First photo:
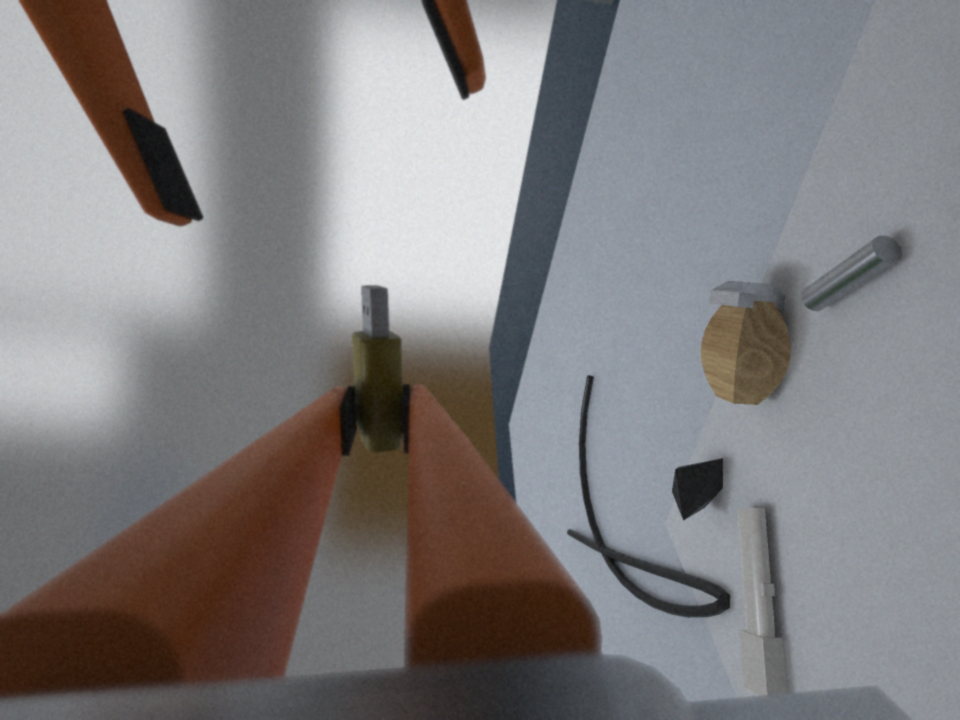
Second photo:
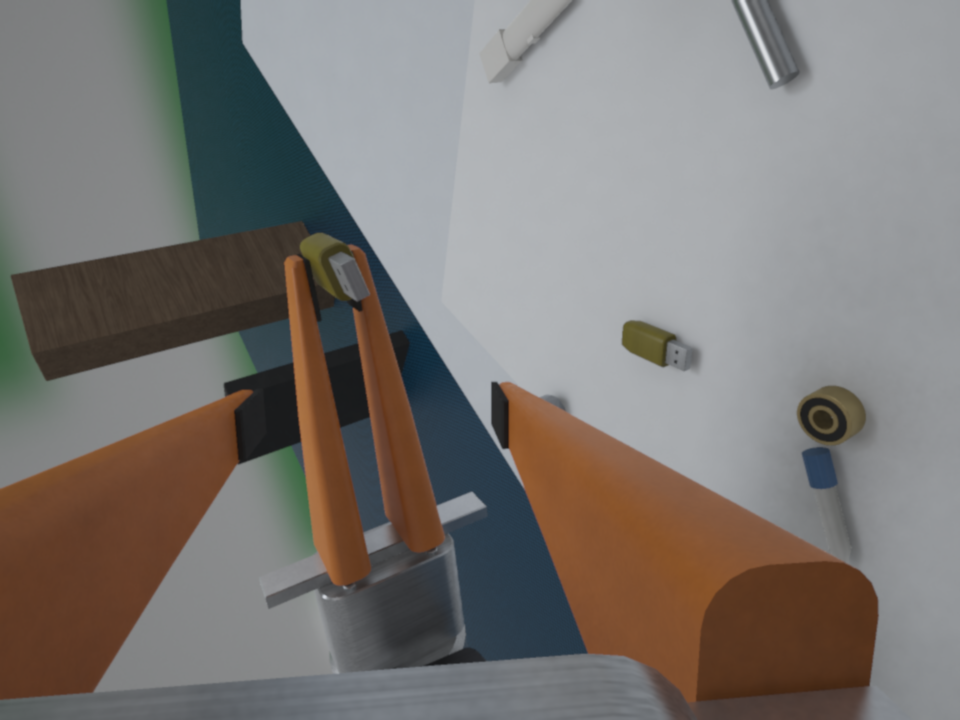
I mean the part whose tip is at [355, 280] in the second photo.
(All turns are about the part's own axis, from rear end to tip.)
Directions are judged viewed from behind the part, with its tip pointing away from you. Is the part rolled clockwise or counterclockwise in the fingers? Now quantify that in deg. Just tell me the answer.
14.5° clockwise
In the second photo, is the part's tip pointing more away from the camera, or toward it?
toward
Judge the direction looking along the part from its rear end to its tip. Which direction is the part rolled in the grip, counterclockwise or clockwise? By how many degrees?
14.5° clockwise
